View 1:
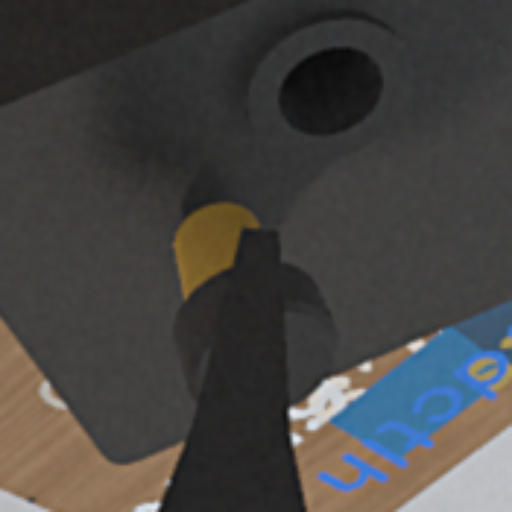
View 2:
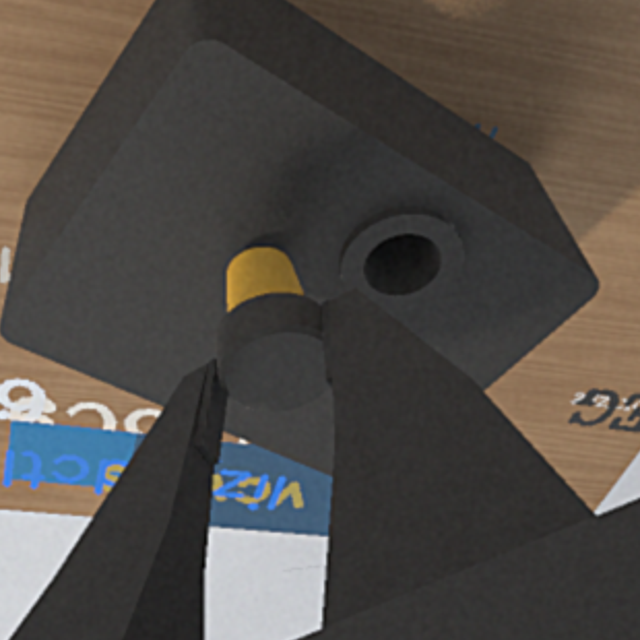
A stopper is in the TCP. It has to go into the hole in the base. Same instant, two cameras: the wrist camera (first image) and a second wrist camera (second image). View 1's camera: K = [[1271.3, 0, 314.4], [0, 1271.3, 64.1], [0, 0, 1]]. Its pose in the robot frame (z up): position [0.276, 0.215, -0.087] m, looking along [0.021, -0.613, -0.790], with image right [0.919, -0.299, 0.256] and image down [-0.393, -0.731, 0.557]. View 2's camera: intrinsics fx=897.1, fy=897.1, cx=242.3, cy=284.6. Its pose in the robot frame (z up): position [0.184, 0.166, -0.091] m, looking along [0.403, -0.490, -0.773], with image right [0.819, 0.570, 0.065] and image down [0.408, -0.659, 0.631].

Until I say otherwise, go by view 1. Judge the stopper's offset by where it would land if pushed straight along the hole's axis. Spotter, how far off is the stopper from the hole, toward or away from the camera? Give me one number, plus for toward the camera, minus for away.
-17.1 mm
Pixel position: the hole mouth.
(331, 92)
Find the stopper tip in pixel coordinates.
(216, 237)
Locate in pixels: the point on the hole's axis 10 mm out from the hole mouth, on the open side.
(350, 134)
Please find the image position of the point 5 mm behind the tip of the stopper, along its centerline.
(225, 259)
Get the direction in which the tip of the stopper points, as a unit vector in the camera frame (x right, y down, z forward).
[-0.30, -0.52, 0.80]
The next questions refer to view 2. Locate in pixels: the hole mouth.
(402, 265)
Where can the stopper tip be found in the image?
(259, 273)
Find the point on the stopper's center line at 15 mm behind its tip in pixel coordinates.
(270, 325)
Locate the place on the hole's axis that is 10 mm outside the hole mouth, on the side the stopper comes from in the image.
(413, 297)
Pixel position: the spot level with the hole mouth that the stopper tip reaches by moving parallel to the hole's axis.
(258, 267)
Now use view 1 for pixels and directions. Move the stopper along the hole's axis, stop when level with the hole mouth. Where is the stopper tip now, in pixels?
(214, 229)
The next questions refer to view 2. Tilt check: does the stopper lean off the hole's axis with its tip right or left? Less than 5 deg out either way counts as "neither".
neither
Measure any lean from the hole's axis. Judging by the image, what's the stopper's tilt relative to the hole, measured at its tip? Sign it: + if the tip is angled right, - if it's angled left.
-3°
